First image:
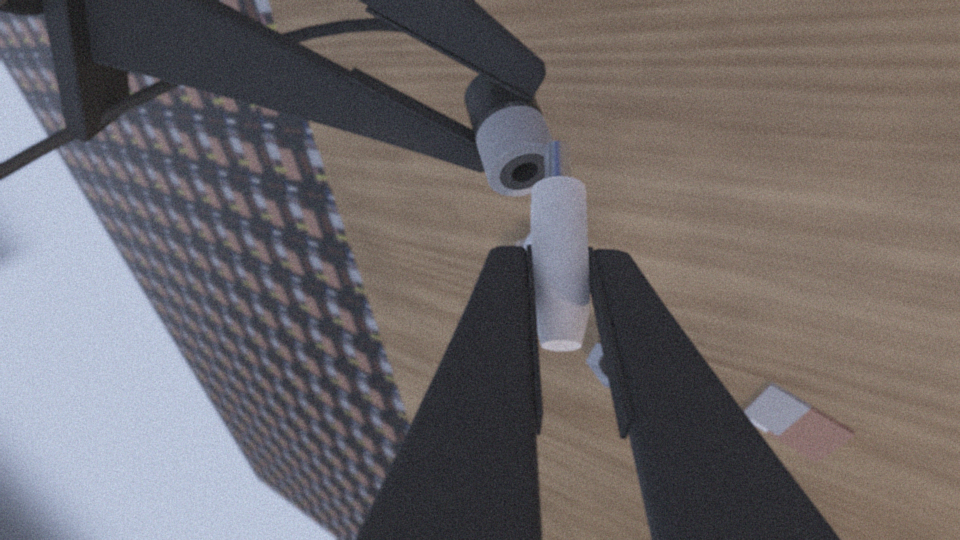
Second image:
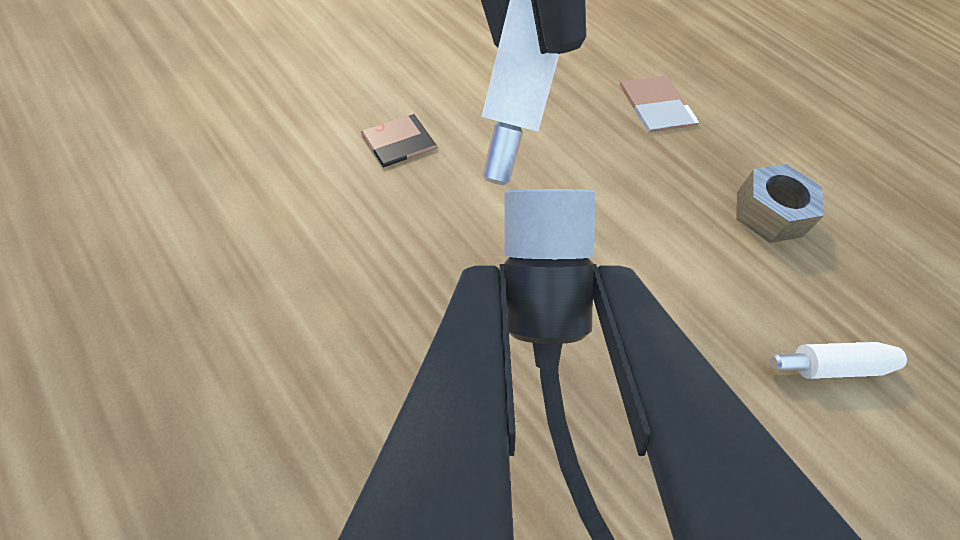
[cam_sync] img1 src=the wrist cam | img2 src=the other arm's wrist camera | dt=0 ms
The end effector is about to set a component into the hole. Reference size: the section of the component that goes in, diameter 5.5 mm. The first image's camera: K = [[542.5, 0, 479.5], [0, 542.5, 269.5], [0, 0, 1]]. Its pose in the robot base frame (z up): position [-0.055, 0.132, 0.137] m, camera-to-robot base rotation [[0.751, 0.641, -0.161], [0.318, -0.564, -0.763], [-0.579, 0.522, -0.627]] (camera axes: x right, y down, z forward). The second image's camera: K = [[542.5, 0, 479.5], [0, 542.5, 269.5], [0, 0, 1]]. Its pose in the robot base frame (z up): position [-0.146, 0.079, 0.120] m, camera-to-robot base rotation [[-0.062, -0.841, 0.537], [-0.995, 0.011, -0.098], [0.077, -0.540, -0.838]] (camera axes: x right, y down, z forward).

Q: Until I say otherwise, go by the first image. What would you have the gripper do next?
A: Tilt the component's back end 17° right and 3° towards the camera, pivoting on its tip. Move the component 8.5 mm left and 5.9 mm away from the camera. Then guide it straight in.

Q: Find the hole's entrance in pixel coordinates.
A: (524,172)

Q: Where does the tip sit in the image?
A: (557,145)

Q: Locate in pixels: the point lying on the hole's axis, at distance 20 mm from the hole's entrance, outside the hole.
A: (550,244)

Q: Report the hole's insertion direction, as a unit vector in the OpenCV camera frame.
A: [-0.22, -0.83, 0.52]

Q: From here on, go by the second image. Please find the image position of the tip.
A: (494,182)

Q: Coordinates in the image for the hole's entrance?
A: (549,190)

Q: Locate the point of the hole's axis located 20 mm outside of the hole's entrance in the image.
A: (551,79)

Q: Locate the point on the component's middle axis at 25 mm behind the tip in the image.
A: (530,44)

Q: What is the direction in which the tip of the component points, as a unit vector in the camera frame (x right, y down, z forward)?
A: [-0.24, 0.93, 0.27]

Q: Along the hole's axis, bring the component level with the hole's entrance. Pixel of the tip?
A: (494,190)

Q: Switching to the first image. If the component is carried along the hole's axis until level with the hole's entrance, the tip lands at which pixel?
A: (555,140)

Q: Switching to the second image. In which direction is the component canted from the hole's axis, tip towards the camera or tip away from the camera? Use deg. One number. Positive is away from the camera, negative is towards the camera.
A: +9

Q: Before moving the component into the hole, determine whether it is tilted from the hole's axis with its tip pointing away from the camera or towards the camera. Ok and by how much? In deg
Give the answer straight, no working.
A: away, 9°
